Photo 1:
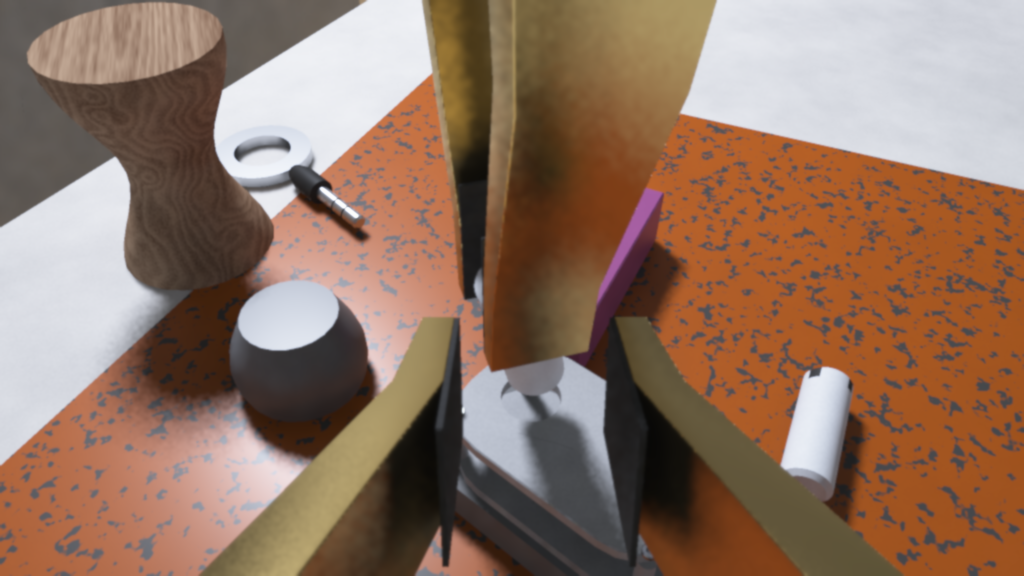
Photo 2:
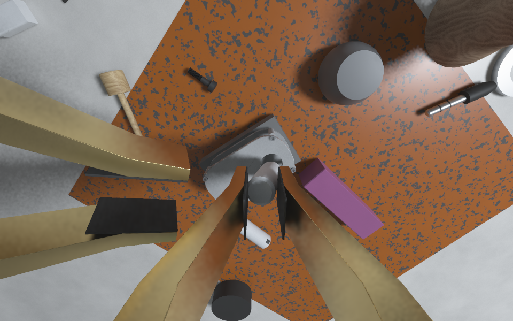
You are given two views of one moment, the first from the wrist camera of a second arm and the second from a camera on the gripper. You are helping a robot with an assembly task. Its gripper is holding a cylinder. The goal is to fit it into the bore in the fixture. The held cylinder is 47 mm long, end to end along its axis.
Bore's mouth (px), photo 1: [531, 396]
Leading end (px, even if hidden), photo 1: [535, 370]
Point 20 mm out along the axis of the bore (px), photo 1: [533, 349]
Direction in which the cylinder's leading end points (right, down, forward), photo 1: [0.15, 0.52, 0.84]
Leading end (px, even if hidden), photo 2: [271, 171]
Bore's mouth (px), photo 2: [271, 164]
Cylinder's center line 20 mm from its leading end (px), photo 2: [267, 178]
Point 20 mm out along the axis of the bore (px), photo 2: [273, 176]
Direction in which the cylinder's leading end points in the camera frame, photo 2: [0.19, -0.17, 0.97]
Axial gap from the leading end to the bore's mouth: 12.2 mm
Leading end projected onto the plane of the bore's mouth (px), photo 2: [270, 164]
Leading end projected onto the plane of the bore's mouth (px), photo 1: [534, 398]

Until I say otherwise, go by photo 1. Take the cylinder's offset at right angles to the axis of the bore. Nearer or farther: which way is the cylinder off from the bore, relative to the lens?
Nearer

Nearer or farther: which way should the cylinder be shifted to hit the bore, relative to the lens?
Farther

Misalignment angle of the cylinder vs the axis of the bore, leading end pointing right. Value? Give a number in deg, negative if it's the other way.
8

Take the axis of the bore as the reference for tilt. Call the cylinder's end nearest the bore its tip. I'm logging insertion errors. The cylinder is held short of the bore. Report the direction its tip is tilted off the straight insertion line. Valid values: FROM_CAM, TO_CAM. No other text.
FROM_CAM

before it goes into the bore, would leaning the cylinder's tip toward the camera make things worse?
no
